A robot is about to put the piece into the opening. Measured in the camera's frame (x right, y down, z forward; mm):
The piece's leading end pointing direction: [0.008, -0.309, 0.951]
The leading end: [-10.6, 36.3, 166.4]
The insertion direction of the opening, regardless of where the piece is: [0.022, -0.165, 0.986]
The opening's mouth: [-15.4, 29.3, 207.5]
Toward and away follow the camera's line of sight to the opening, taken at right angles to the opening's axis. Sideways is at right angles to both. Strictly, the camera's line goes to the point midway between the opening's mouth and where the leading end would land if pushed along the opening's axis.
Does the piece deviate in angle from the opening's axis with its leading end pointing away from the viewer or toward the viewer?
toward
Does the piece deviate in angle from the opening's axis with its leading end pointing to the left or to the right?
left
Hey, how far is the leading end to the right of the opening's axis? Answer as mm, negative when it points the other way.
5.5
